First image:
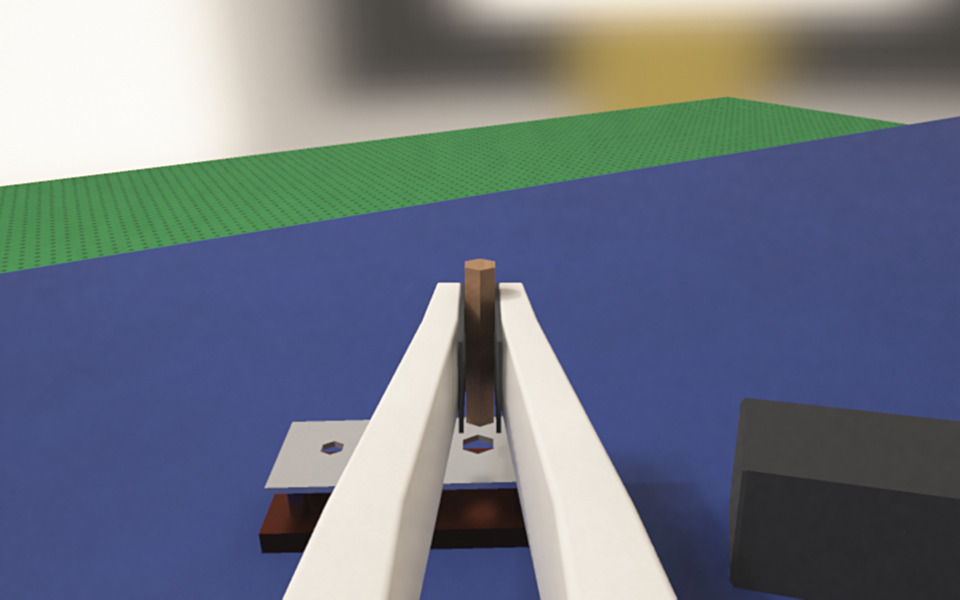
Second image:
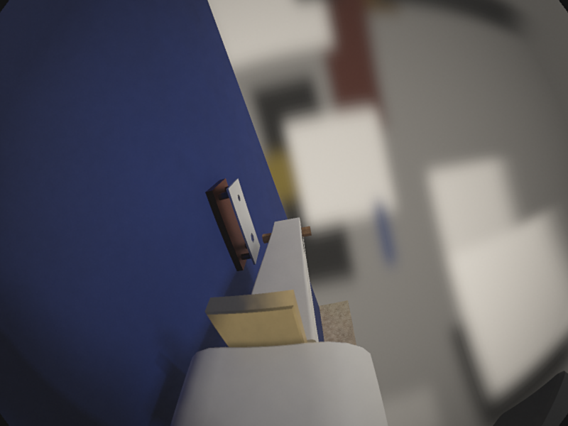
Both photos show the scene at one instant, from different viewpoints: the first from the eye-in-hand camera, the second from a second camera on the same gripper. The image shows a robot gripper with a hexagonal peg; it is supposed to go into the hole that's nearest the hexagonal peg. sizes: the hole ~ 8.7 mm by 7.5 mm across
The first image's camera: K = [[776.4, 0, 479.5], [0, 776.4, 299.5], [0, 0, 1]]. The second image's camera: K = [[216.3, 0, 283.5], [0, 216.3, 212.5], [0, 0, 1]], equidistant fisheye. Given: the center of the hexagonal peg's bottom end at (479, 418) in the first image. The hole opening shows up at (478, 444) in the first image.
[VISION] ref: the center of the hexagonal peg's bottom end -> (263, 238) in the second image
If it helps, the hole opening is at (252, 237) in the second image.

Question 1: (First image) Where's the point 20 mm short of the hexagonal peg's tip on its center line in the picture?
(479, 340)
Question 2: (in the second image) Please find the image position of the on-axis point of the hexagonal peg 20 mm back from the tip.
(288, 234)
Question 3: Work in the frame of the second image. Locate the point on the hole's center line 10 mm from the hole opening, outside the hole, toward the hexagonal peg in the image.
(264, 235)
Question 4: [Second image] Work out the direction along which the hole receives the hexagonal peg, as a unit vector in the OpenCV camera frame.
[-0.97, 0.20, 0.12]
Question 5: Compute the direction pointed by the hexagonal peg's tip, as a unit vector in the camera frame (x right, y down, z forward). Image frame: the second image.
[-0.98, 0.18, 0.10]
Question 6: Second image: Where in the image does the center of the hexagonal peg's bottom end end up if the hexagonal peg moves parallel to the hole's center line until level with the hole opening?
(252, 241)
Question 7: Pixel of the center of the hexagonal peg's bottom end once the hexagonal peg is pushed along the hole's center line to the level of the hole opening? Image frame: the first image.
(481, 453)
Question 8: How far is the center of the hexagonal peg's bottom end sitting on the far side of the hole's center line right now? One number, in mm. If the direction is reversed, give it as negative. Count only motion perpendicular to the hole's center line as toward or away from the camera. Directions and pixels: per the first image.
-4.0
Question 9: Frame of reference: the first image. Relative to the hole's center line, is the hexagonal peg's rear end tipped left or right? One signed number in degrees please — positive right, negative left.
2
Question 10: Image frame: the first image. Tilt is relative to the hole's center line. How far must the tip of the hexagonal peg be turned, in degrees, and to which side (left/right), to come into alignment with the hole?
2 degrees, right
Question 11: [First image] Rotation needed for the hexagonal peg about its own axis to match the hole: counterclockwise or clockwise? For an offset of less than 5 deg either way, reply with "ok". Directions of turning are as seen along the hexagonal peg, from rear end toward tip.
ok
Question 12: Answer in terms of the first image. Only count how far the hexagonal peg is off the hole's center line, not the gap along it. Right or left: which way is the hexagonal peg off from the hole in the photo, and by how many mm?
Right, 0.7 mm
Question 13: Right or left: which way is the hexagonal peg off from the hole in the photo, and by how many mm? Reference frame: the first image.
Right, 0.7 mm
